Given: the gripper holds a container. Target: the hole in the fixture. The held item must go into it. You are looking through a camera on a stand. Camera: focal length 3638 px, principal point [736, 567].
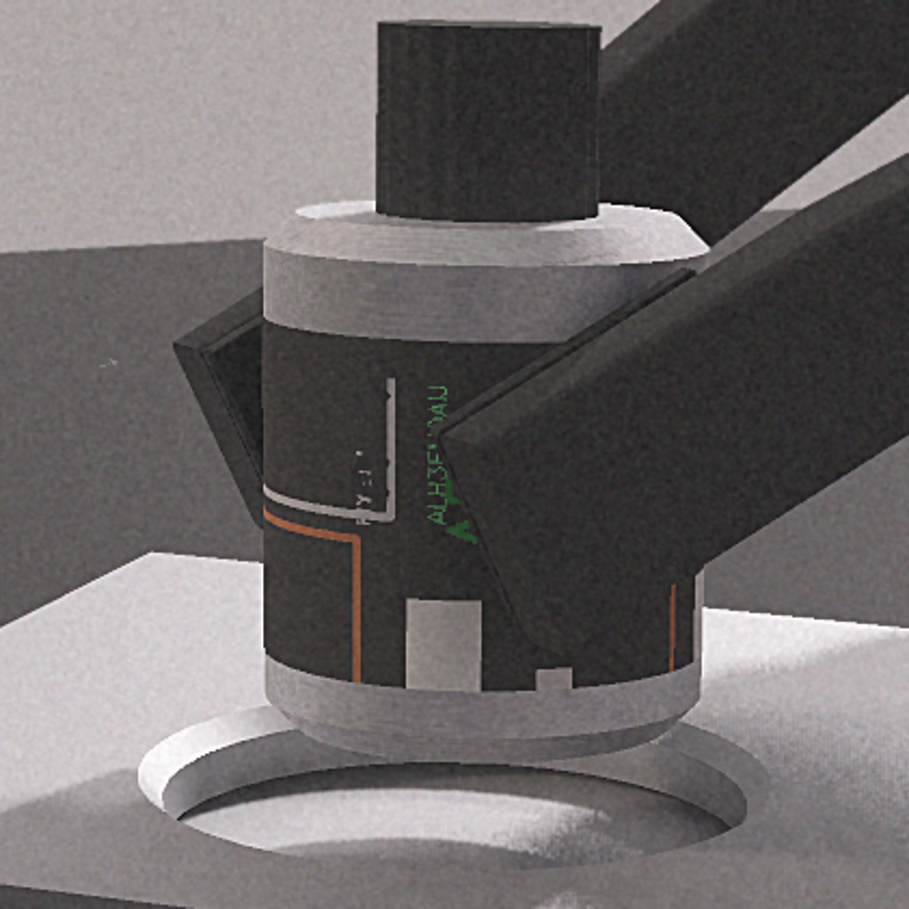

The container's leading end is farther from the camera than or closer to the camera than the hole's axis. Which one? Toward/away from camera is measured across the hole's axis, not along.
farther

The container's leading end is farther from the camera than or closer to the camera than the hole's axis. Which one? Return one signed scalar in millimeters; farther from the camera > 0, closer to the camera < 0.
0.9

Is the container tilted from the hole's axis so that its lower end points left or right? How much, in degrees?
1° right

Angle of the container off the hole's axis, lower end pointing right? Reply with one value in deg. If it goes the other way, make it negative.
1

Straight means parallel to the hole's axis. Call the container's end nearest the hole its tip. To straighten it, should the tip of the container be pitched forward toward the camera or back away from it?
The tip should be pitched back away from the camera.

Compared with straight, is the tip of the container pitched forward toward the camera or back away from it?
The tip is pitched forward toward the camera.
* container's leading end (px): [483, 720]
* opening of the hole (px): [457, 773]
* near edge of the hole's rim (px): [453, 863]
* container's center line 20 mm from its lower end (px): [486, 417]
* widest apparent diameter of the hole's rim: 584 px
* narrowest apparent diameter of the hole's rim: 166 px
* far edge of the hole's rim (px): [459, 696]
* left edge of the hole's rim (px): [163, 767]
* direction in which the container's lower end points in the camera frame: [-0.02, 0.98, 0.17]
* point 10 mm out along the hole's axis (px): [460, 625]
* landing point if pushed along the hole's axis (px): [482, 769]
